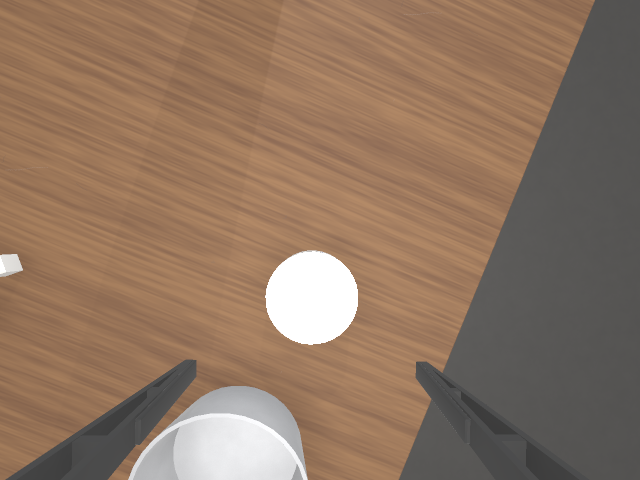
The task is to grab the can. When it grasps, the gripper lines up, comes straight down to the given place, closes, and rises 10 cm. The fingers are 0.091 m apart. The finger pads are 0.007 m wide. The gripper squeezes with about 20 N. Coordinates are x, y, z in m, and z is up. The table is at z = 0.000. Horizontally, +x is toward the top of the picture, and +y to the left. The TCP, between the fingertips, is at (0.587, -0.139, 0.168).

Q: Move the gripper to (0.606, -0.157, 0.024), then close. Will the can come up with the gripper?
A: No

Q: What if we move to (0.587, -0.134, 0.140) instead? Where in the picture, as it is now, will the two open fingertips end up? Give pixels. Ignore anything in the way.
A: (209, 342) and (385, 343)

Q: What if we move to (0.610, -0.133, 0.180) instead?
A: (165, 321) and (412, 324)

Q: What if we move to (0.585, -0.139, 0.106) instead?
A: (238, 324) and (378, 325)

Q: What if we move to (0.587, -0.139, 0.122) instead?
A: (230, 329) and (385, 331)

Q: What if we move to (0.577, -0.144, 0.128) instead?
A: (237, 350) and (397, 351)

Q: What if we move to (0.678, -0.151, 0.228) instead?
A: (117, 30) and (600, 54)

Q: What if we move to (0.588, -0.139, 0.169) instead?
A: (195, 366) and (416, 367)

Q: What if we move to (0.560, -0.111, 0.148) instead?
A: (154, 405) and (343, 405)
